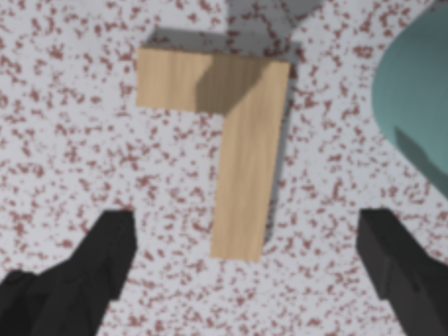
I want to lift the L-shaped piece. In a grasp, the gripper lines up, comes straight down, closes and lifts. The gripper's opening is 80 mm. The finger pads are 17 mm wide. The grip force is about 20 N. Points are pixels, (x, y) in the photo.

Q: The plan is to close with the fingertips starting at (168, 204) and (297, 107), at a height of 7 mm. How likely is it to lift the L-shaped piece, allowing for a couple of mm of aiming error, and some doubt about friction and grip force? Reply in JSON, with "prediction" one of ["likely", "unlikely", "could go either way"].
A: {"prediction": "could go either way"}
